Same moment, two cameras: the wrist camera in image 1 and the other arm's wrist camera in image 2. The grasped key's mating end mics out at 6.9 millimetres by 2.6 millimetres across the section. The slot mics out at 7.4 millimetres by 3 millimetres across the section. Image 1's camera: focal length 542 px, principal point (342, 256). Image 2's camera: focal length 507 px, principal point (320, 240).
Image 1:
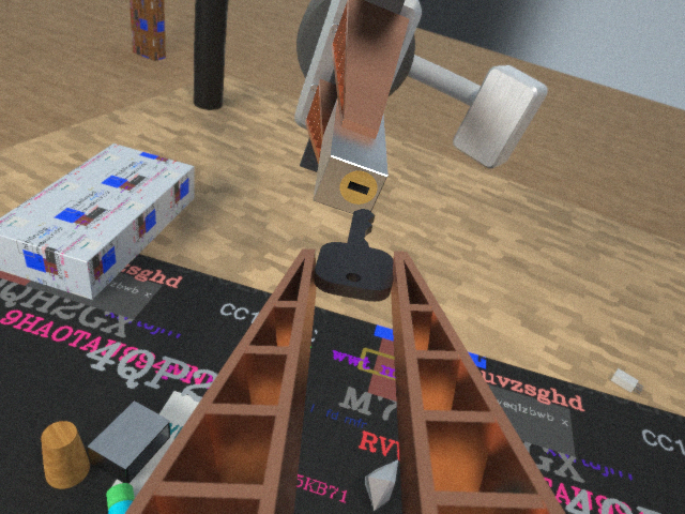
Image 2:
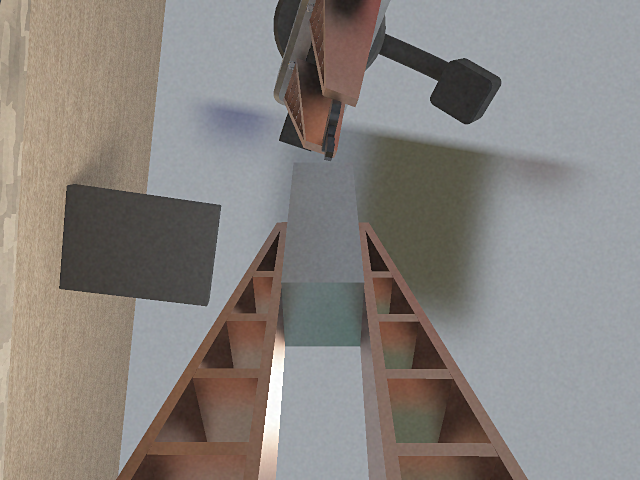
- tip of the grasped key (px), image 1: (364, 212)
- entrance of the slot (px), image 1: (358, 187)
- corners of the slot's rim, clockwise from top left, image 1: (350, 180), (370, 187), (366, 194), (347, 188)
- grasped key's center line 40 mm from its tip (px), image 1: (352, 282)
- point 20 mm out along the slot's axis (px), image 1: (357, 217)
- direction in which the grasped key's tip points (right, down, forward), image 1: [0.11, -0.52, 0.85]
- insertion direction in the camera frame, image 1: [0.03, -0.57, 0.82]
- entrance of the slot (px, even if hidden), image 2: (327, 183)
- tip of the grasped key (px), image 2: (329, 154)
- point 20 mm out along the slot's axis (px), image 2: (327, 155)
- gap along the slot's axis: 1.7 cm
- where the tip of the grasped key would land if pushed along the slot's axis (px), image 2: (329, 178)
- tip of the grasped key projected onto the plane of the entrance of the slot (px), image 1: (364, 187)

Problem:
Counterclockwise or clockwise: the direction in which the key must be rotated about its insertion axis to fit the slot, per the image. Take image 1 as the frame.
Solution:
clockwise

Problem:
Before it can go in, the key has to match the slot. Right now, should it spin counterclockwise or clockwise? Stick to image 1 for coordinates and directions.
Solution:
clockwise

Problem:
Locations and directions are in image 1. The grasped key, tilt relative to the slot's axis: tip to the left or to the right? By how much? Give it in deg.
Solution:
right, 4°

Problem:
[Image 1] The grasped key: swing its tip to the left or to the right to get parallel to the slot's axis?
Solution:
left

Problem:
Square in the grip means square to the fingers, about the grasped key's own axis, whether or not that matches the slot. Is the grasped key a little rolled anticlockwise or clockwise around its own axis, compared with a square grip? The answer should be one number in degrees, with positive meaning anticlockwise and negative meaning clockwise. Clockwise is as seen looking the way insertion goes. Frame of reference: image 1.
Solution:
-8

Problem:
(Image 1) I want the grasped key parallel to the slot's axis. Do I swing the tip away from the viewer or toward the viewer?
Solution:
toward

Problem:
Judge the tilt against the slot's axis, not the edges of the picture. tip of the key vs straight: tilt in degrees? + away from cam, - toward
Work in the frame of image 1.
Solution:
+4°
